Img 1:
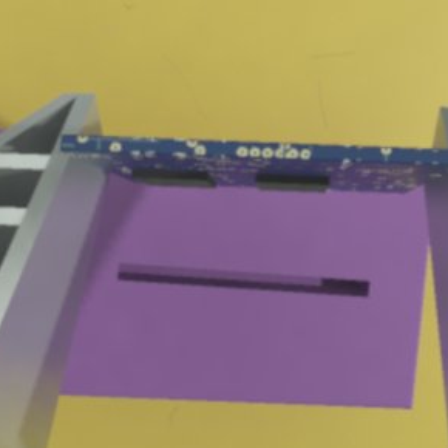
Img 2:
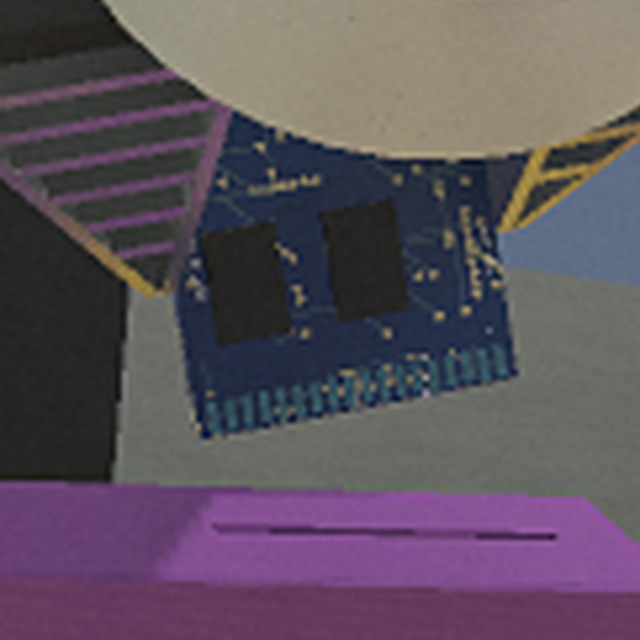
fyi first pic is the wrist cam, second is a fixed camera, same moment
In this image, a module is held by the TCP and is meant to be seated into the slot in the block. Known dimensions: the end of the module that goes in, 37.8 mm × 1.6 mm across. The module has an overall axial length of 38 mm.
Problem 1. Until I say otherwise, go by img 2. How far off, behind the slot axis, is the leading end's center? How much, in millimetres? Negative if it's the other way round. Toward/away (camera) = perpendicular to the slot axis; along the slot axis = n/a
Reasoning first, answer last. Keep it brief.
Img 2: leading end at [358, 408], slot at [387, 532]
Img 1: leading end at [270, 182], slot at [247, 280]
Let g be the gap along the axis, d the offset away from img 2's camera, and s the offset to the right in img 2
s ≈ -4.5 mm
In img 2 it looks 13.5 mm out along the axis: 0.97 g + 0.26 d = 13.5
In img 1 it looks 10.0 mm across the axis (right is positive): 0.83 d + 0.56 s = 10.0
Solving: g = 9.9 mm, d = 15.1 mm
So: +15.1

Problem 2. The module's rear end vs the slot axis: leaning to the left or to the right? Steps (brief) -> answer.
Leading end at [358, 408]
20 mm back along its center line: [330, 232]
If it were straight, that would be at [376, 233]
The difference has a component of 45.8 px to the left
At about 9.01 px/mm, that's 45.8 / 9.01 = 5.1 mm
Its rear end leans asin(5.1 / 20) = 15° that way, so its leading end points to the right
So: left

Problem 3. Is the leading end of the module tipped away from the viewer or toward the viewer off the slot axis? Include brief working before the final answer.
If it were straight, the module would be seen about 77° from end-on
It's seen about 83° from end-on
Its rear end leans 83 - 77 = 6° away from the viewer, so its leading end points toward the viewer
So: toward

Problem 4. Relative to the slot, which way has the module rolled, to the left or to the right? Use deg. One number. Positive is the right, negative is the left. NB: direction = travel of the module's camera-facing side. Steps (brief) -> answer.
Across its leading end, its midline runs from [198, 440] to [515, 377]
Matched to the slot, that would run from [196, 439] to [518, 377]
So it's rolled about 3° to the right
So: +3

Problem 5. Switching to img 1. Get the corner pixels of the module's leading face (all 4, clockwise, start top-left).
[137, 172], [404, 182], [404, 193], [136, 183]

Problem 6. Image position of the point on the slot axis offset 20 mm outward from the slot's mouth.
[270, 316]

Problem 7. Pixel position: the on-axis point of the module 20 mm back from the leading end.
[266, 169]

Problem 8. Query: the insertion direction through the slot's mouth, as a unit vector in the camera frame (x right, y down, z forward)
[-0.20, 0.03, 0.98]

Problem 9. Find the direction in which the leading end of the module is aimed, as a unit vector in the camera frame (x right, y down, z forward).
[0.00, 0.22, 0.98]

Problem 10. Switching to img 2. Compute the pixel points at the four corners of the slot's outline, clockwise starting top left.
[211, 524], [552, 533], [559, 540], [216, 531]

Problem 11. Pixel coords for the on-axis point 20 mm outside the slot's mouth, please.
[405, 354]

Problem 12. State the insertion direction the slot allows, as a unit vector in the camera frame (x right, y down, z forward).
[-0.09, 0.96, 0.25]

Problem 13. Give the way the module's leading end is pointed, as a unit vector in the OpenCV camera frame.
[0.16, 0.98, 0.14]

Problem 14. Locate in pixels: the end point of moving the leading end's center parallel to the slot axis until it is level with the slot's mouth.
[349, 493]

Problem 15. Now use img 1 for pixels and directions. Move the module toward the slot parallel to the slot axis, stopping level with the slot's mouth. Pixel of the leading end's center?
[259, 175]

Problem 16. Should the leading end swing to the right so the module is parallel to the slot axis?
no

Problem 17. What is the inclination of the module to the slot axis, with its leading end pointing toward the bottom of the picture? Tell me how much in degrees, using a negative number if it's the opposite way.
+11

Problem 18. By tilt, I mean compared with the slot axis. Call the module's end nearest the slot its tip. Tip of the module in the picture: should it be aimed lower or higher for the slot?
higher
